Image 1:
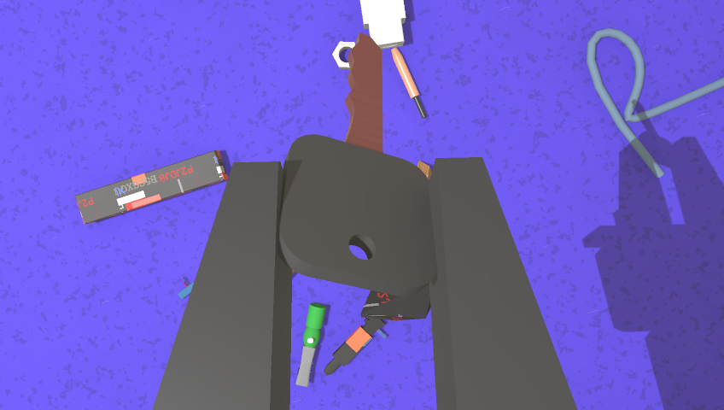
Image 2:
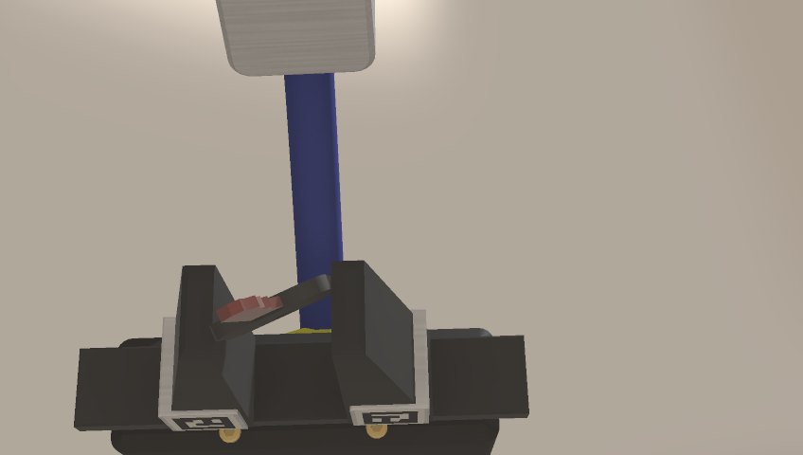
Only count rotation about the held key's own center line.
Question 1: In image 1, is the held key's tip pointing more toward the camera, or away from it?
away
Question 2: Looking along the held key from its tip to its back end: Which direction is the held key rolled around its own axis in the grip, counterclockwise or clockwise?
counterclockwise
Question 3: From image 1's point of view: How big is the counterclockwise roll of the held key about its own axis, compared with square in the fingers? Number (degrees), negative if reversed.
-22.7
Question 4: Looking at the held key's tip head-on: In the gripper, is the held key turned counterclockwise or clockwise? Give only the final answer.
counterclockwise
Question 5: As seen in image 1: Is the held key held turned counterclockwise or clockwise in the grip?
clockwise
